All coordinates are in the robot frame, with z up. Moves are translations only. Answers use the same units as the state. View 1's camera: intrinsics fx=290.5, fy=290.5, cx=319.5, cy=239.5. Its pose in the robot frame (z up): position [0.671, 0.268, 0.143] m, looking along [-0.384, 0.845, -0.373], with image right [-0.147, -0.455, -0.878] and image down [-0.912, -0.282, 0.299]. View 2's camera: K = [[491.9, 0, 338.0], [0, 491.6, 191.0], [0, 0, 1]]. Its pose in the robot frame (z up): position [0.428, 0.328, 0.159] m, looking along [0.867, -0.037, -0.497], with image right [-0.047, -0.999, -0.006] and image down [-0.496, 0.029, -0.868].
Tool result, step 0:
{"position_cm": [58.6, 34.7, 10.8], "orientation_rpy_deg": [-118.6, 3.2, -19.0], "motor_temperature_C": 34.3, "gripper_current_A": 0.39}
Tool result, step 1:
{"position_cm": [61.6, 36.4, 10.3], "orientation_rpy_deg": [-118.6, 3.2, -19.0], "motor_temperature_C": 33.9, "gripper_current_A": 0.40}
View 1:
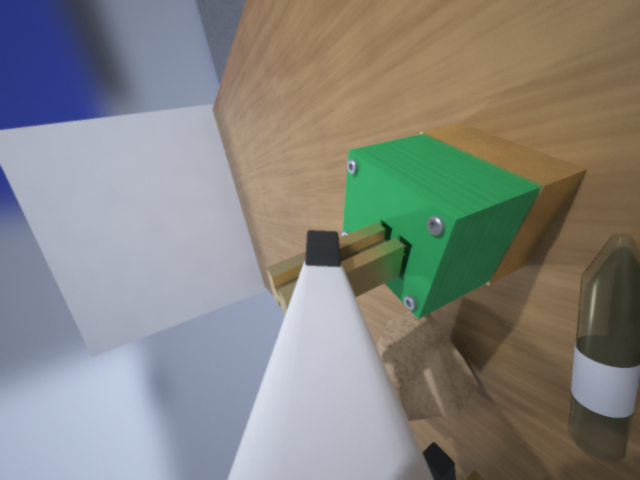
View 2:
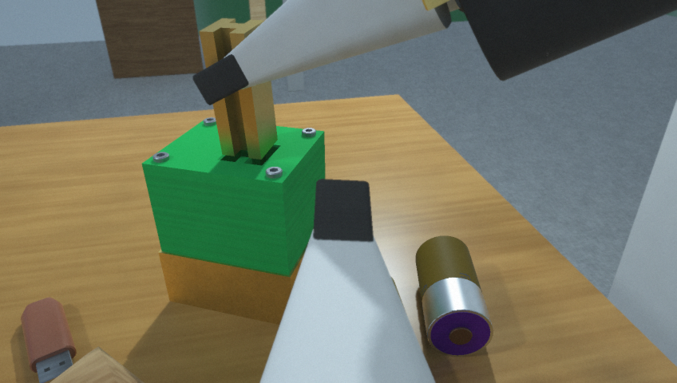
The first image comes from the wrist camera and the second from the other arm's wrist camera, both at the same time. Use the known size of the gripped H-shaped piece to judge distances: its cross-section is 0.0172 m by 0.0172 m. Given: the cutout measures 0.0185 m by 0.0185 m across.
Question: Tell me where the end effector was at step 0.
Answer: [58.6, 34.7, 10.8]

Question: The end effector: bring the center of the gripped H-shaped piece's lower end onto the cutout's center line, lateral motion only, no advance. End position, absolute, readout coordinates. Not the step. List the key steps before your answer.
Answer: Now at [61.6, 36.4, 10.3]
Move by [-0.1, 0.0, 0.0]
x: 61.6 - 0.1 = 61.5
y: 36.4 + 0.0 = 36.4
z: 10.3 + 0.0 = 10.3
Answer: [61.5, 36.4, 10.3]

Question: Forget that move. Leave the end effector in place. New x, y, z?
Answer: [61.6, 36.4, 10.3]
